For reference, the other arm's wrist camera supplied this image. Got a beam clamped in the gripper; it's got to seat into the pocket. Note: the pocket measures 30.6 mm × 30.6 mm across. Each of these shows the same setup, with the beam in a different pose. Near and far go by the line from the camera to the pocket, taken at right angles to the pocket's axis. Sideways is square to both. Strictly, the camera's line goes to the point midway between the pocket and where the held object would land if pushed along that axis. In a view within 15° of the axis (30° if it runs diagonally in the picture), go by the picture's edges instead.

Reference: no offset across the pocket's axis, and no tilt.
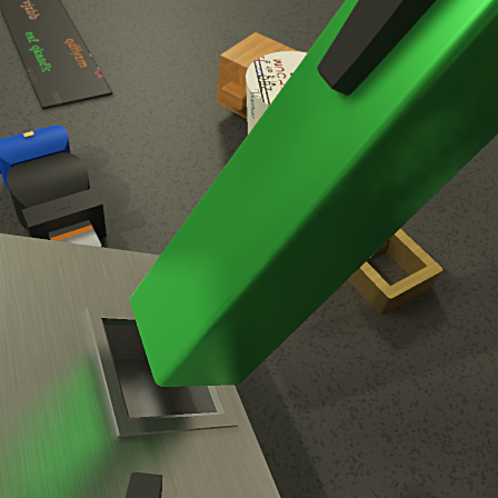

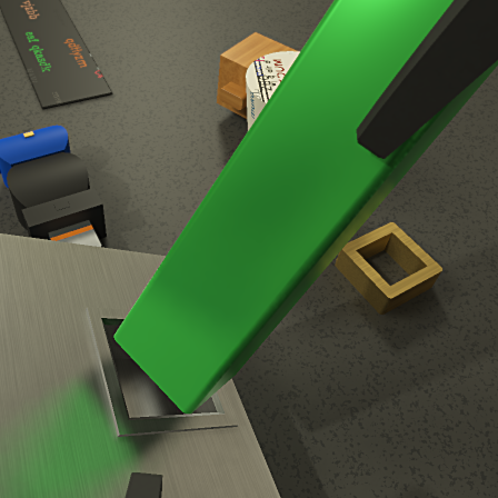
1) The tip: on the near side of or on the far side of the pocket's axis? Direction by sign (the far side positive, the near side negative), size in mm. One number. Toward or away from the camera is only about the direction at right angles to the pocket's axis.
-3
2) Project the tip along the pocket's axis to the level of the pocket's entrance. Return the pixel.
(161, 373)

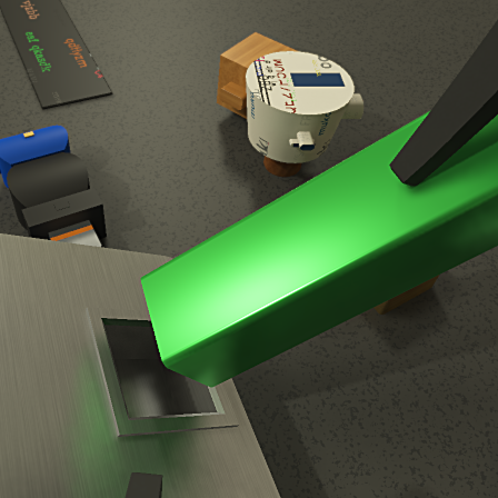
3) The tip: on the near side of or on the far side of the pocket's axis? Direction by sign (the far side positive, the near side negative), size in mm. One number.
5
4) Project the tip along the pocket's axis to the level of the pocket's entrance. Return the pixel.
(163, 350)

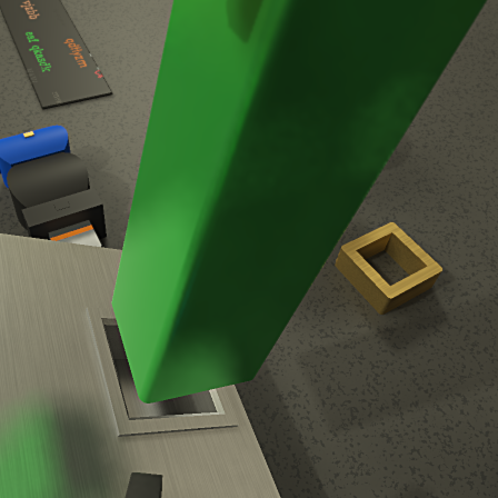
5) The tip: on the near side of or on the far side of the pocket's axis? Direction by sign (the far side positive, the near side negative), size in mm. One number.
-17
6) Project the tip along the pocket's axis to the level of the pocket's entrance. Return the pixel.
(131, 396)

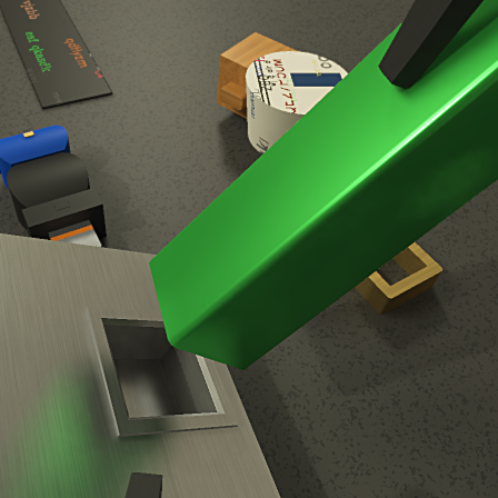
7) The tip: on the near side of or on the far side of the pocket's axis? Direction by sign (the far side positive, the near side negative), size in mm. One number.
1
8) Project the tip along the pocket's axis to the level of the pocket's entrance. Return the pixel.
(159, 359)

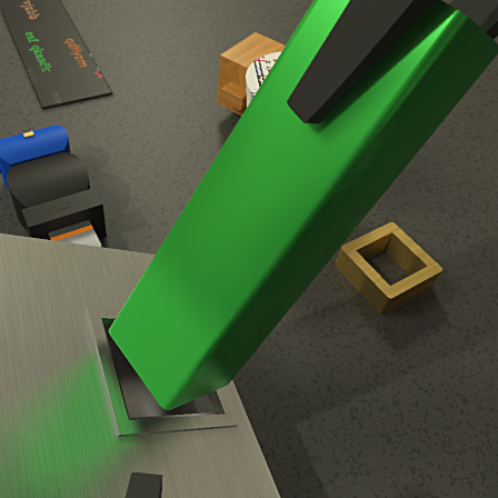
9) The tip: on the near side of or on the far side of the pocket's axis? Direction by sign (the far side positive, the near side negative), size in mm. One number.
0
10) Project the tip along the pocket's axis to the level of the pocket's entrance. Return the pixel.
(162, 365)
